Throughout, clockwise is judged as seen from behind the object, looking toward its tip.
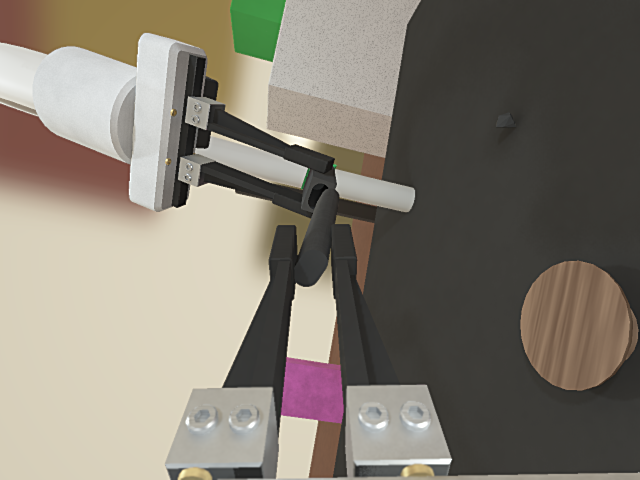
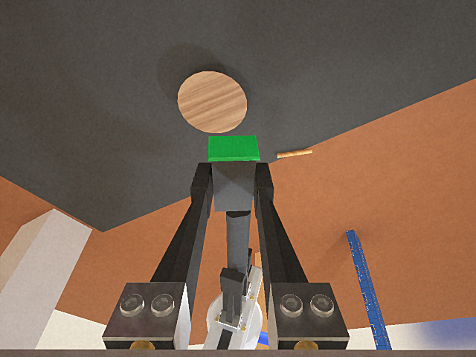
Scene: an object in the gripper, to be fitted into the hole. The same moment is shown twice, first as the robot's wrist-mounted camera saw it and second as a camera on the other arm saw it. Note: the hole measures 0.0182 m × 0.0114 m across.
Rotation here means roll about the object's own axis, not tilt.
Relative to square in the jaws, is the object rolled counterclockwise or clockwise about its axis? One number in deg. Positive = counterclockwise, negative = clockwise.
-31
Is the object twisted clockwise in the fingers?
yes
